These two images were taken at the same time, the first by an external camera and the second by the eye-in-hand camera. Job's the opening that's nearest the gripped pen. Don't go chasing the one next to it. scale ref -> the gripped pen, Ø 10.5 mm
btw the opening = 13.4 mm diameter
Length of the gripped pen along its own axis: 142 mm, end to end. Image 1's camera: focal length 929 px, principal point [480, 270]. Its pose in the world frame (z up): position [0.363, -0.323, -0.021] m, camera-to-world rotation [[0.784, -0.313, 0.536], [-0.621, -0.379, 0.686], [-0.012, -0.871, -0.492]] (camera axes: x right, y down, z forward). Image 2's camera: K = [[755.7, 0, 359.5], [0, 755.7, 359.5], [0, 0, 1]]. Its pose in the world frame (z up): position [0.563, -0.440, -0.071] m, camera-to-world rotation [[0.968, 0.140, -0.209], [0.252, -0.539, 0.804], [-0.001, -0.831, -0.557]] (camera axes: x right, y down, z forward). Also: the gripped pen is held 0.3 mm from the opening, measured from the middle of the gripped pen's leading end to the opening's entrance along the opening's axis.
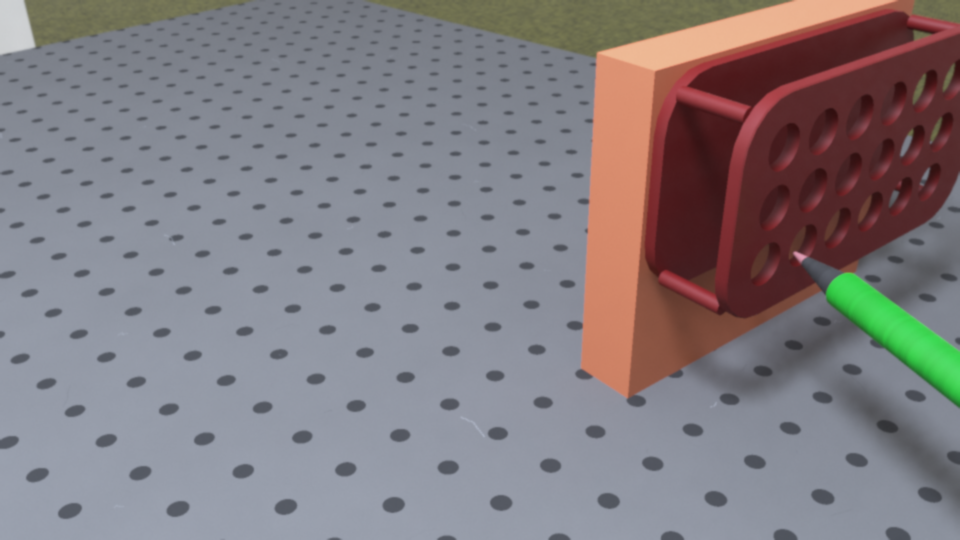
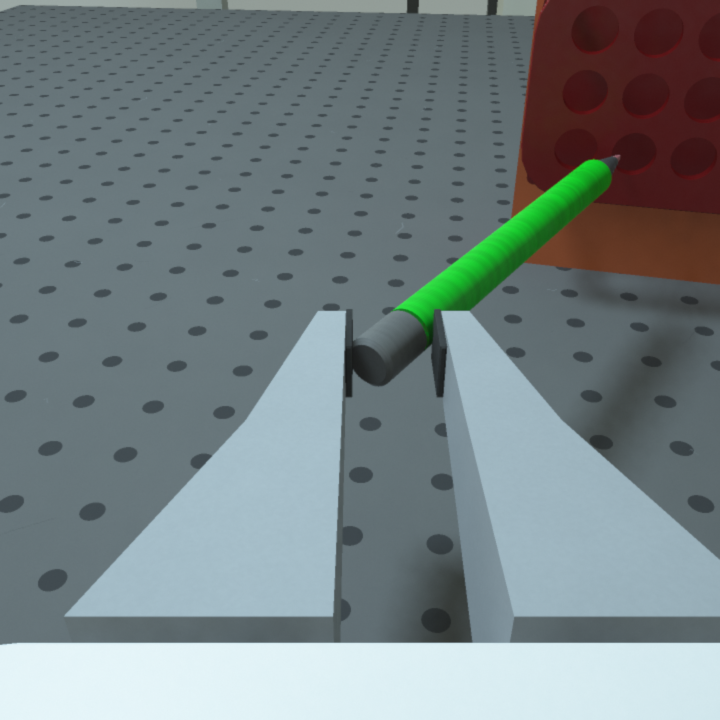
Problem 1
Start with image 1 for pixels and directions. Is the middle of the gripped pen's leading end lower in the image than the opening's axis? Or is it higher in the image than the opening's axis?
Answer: Lower
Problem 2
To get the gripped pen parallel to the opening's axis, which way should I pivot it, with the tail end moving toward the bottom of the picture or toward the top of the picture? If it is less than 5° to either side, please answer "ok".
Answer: Up
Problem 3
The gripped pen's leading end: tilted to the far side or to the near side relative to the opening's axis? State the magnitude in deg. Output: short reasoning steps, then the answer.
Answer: If it were straight, the gripped pen would be seen about 63° from end-on
It's seen about 46° from end-on
Its tail end leans 63 - 46 = 17° to the near side, so its leading end points to the far side
So: 17° to the far side
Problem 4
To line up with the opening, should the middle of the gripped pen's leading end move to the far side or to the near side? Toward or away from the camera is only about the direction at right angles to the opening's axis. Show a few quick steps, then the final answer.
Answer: Image 1: leading end at [794, 253], opening at [803, 245]
Image 2: leading end at [618, 156], opening at [633, 154]
Let g be the gap along the axis, d the offset away from image 1's camera, and s the offset downward in image 1
s ≈ 3.0 mm
In image 1 it looks -1.2 mm out along the axis: 0.89 g + 0.45 d = -1.2
In image 2 it looks -4.4 mm across the axis (right is positive): 0.67 d - 0.74 s = -4.4
Solving: g = 0.3 mm, d = -3.3 mm
So: Far side
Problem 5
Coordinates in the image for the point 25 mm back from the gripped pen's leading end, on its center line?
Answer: [849, 295]
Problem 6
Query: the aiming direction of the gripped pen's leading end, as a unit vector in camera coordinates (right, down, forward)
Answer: [-0.31, -0.47, 0.83]
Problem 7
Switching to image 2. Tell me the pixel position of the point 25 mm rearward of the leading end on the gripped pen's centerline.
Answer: [590, 180]
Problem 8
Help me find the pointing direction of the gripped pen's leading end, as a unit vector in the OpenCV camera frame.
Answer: [0.57, -0.46, 0.68]
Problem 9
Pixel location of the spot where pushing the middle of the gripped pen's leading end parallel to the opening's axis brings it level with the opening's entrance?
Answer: [618, 156]
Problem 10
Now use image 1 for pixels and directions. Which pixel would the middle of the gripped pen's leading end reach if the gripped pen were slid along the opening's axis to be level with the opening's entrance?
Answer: [793, 252]
